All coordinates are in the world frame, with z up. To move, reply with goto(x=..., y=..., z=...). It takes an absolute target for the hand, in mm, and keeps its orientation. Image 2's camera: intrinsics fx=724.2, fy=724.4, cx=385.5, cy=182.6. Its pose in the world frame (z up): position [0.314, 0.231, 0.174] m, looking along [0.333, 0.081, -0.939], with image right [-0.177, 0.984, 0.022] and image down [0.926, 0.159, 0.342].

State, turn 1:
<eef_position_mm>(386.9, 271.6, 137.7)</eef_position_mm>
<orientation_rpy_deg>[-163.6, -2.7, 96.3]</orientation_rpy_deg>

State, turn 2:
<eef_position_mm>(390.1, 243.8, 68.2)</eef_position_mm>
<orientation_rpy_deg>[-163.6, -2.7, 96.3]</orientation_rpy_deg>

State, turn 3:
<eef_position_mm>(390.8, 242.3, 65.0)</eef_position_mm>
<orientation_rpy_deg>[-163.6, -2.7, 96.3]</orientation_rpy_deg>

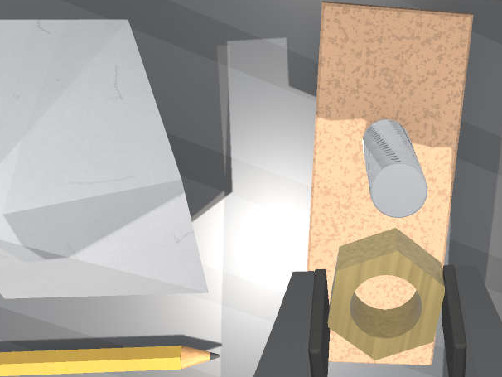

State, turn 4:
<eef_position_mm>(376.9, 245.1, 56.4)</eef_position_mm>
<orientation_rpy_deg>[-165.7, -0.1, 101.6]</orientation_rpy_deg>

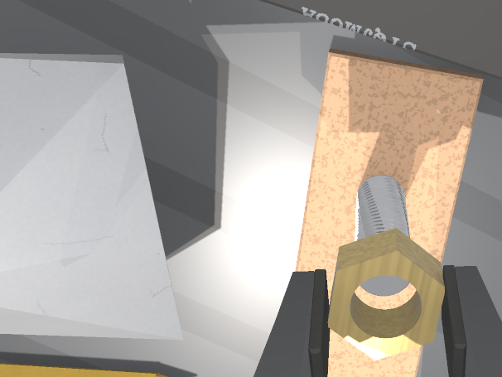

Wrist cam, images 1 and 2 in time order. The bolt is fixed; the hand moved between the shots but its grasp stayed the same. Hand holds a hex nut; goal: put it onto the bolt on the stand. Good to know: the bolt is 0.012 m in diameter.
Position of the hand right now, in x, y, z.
(376.9, 245.1, 56.4)
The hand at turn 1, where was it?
(386.9, 271.6, 137.7)
